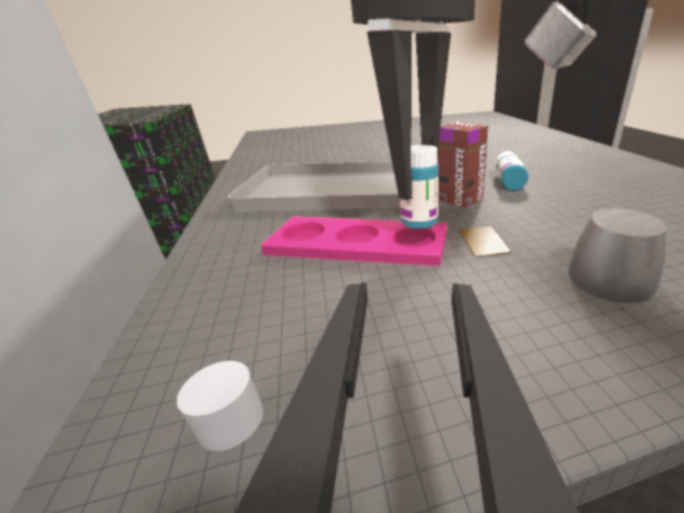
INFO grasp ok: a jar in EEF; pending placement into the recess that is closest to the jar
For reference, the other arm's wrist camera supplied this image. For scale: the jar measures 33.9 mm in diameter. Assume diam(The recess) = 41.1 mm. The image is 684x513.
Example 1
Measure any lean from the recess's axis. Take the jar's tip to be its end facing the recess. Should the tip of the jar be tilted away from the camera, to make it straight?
Yes
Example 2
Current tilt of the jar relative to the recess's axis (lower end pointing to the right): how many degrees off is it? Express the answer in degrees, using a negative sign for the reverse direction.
-1
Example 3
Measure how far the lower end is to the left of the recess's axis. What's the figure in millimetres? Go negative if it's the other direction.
-5
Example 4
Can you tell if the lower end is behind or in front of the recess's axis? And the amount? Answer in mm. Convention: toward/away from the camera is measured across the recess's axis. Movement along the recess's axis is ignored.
Hard to tell from this view: somewhere between 3 mm behind and 14 mm behind. A closer look or another angle would help.
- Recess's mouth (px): x=414, y=236
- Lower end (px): x=419, y=222
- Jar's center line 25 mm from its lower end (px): x=418, y=196
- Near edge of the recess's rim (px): x=414, y=247
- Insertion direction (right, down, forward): [0.03, 0.86, 0.51]
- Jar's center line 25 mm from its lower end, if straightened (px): x=418, y=197
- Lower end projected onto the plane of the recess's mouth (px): x=419, y=233
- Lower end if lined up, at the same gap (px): x=413, y=225
